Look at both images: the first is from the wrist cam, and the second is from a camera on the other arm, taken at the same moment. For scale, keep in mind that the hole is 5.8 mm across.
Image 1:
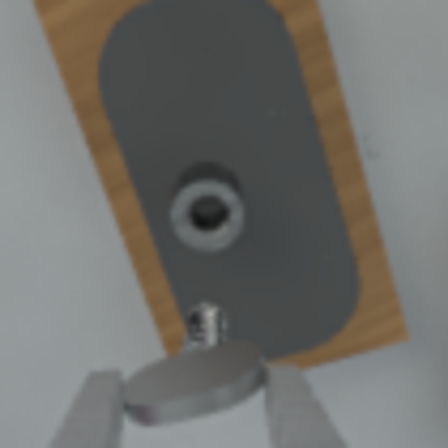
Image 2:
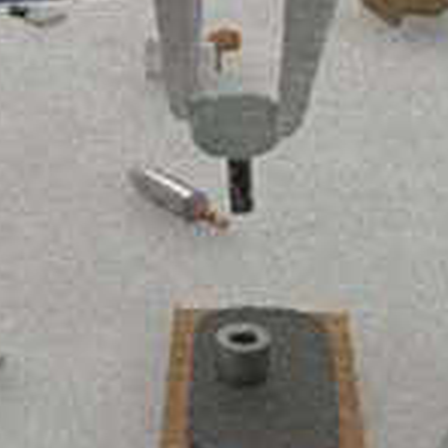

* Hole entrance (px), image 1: (207, 216)
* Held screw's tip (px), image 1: (207, 321)
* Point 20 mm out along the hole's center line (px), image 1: (208, 266)
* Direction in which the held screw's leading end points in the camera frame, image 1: [0.05, -0.46, 0.89]
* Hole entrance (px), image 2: (243, 336)
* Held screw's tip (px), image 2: (242, 210)
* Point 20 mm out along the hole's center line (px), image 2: (246, 249)
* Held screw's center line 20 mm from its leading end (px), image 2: (235, 112)
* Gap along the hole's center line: 0.0300 m
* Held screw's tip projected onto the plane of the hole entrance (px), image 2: (237, 345)
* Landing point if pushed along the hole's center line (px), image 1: (207, 238)
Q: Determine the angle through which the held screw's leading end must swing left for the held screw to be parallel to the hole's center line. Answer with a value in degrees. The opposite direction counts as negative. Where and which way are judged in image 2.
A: 5
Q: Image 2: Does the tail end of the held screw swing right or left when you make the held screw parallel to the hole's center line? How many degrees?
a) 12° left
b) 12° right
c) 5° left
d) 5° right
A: d
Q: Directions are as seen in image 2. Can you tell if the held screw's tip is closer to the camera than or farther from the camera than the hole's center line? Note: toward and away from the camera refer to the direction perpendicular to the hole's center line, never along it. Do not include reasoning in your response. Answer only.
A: Closer
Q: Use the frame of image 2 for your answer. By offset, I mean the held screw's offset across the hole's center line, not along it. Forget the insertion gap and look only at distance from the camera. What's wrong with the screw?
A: Too close to the camera.
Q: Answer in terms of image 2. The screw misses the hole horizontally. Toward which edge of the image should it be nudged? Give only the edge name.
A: right
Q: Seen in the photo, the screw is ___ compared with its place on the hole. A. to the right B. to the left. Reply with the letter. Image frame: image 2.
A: B
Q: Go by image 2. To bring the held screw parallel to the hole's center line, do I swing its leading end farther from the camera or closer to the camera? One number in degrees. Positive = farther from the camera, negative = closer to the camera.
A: 2
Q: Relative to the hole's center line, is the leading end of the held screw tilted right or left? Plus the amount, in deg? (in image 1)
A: Right, 6°
